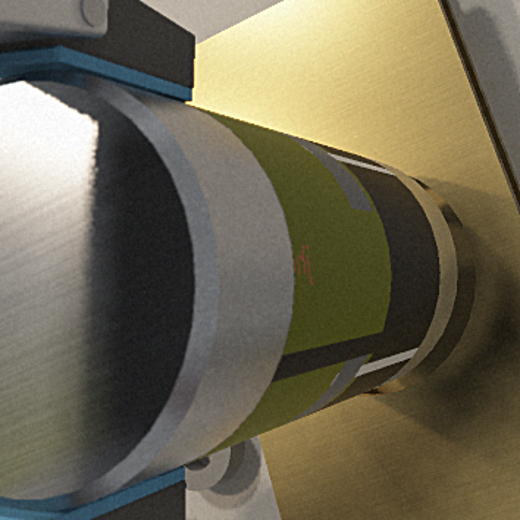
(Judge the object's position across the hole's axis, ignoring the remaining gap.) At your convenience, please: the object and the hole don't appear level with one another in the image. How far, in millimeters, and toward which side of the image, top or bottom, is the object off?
Toward the top, 1.3 mm
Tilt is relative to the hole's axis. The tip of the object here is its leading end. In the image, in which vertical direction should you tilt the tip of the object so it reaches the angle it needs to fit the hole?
Down
